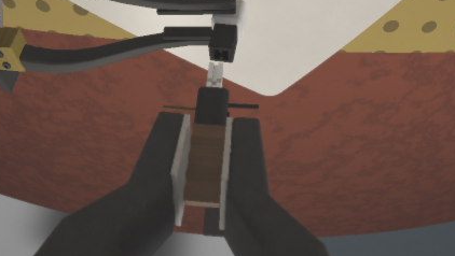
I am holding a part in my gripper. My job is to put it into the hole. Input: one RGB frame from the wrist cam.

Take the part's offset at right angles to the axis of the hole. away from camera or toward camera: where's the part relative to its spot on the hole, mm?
toward camera, 2.4 mm
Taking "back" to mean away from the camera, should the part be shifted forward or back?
back
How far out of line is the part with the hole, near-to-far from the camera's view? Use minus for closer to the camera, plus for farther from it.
-2.4 mm
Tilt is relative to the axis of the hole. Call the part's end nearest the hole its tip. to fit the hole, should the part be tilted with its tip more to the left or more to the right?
right
